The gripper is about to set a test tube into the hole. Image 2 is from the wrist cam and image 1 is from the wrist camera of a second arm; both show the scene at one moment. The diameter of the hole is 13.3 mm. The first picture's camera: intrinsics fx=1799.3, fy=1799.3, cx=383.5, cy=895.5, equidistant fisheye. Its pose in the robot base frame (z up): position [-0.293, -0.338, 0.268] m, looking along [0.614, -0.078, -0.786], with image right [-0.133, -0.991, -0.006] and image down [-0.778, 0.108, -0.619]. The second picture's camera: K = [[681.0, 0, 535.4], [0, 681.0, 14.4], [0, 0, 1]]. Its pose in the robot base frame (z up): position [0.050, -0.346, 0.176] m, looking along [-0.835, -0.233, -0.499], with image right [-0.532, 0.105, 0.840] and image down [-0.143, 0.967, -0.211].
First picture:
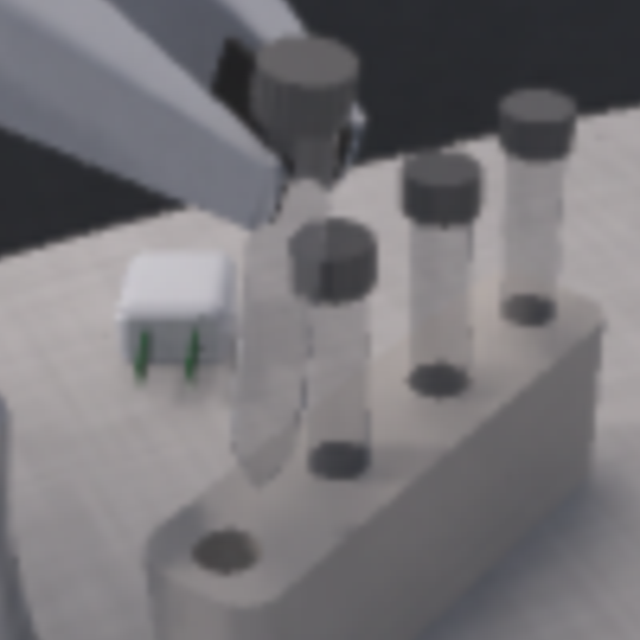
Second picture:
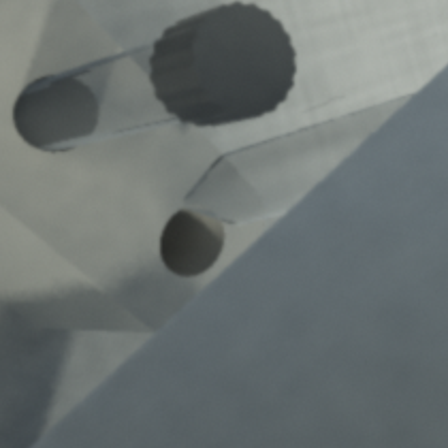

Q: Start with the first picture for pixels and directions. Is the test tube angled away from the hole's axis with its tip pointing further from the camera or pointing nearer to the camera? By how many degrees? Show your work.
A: Tip at (259, 482)
50 mm back along its center line: (282, 276)
If it were straight, that would be at (244, 258)
The difference has a component of 17.7 px nearer to the camera
At about 3.03 px/mm, that's 17.7 / 3.03 = 5.8 mm
Its rear end leans asin(5.8 / 50) = 7° that way, so its tip points further from the camera
=> Further, 7°
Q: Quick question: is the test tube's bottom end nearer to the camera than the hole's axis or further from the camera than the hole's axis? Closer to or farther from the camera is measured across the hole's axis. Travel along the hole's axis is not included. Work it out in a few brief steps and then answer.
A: The first picture: tip at (259, 482), hole at (227, 551)
The second picture: tip at (191, 201), hole at (193, 240)
Let g be the gap along the axis, d the offset away from the first picture's camera, and s the offset to the right in the first picture
s ≈ 7.0 mm
In the first picture it looks 12.5 mm out along the axis: 0.76 g + 0.65 d - 0.01 s = 12.5
In the second picture it looks -0.7 mm out along the axis: 0.53 g - 0.85 d - 0.02 s = -0.7
Solving: g = 10.4 mm, d = 7.2 mm
=> Further
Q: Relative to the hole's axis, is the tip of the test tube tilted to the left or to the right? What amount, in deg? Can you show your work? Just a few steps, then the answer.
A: Tip at (259, 482)
50 mm back along its center line: (282, 276)
If it were straight, that would be at (244, 258)
The difference has a component of 35.8 px to the right
At about 5.89 px/mm, that's 35.8 / 5.89 = 6.1 mm
Its rear end leans asin(6.1 / 50) = 7° that way, so its tip points to the left
=> Left, 7°
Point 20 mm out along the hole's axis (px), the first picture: (220, 469)
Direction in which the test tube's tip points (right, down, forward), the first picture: [-0.13, 0.53, 0.84]
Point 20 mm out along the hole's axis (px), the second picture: (259, 235)
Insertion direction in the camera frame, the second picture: [-0.84, 0.21, 0.50]
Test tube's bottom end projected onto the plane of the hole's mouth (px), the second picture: (158, 205)
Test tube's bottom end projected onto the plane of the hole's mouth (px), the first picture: (262, 524)
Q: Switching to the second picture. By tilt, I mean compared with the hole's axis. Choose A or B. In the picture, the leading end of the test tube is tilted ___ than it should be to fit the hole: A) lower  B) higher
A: A
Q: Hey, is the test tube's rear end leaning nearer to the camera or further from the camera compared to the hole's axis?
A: Further
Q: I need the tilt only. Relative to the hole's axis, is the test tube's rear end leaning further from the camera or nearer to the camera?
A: Further
